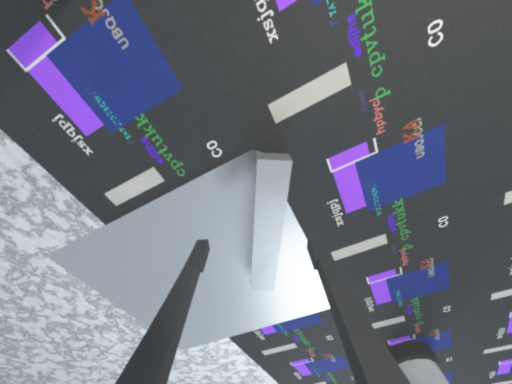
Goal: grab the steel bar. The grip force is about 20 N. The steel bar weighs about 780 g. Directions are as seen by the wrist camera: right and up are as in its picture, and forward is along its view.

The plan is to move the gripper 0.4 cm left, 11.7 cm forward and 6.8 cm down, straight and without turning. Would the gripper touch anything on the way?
Yes
